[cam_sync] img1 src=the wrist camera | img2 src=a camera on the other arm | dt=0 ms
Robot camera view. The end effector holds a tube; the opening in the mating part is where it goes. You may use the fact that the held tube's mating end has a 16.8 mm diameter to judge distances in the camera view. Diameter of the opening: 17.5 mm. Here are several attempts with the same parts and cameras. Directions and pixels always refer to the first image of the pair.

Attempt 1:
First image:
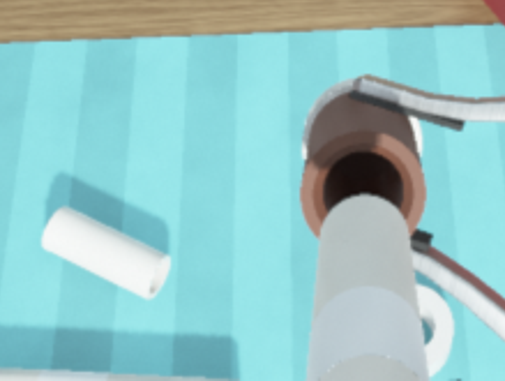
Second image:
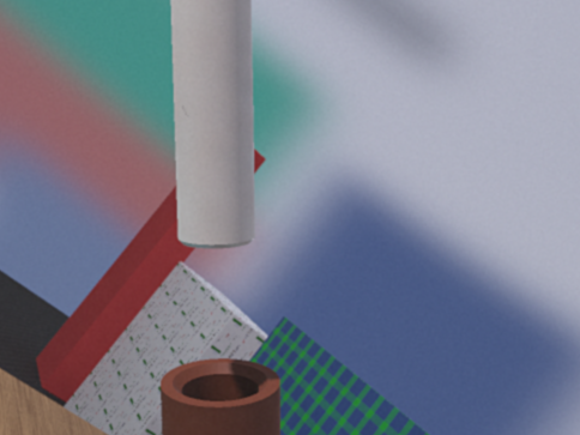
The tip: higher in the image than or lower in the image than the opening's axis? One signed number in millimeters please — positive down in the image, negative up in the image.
0.0
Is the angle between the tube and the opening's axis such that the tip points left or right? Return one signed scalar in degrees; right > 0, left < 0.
0
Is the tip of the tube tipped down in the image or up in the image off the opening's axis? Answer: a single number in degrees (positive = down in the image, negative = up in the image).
0
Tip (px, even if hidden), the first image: [364, 239]

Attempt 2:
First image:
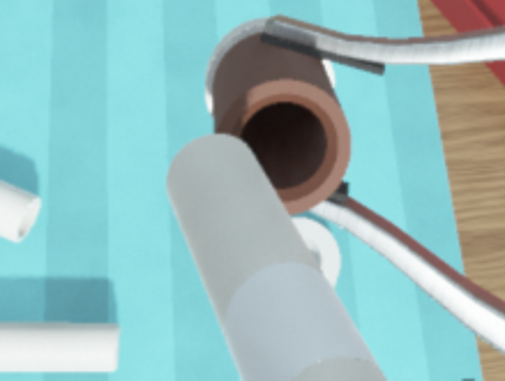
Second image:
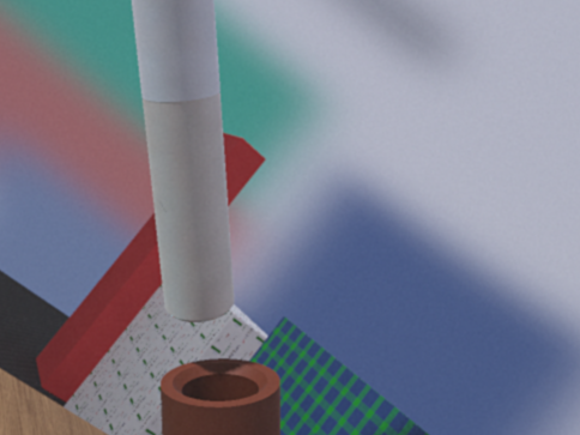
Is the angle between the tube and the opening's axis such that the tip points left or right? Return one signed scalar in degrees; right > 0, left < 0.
-10
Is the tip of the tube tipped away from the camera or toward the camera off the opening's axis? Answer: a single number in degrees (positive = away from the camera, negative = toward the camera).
-7
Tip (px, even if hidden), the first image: [211, 175]

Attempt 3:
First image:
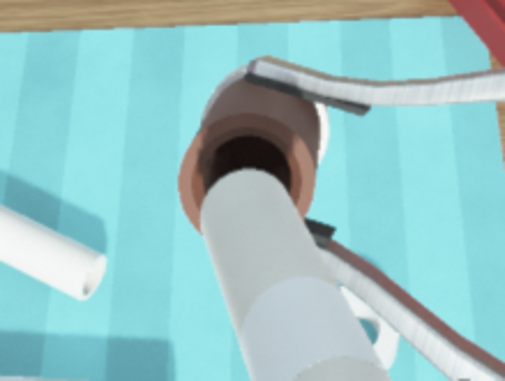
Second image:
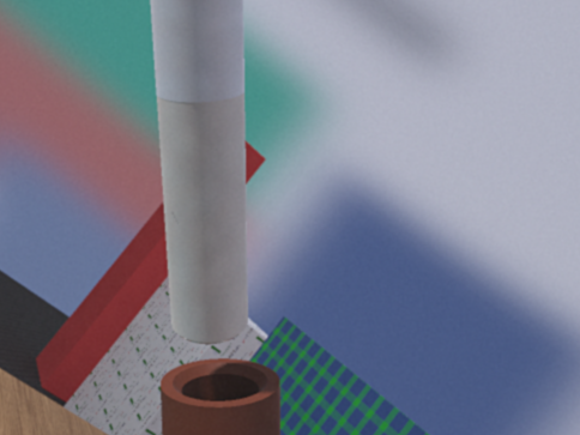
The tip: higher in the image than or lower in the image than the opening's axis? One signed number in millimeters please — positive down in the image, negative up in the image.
2.3
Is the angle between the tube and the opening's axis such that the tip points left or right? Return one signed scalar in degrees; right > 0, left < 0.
-13
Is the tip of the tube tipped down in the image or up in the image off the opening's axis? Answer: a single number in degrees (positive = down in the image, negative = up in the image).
-4
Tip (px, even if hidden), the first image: [245, 213]
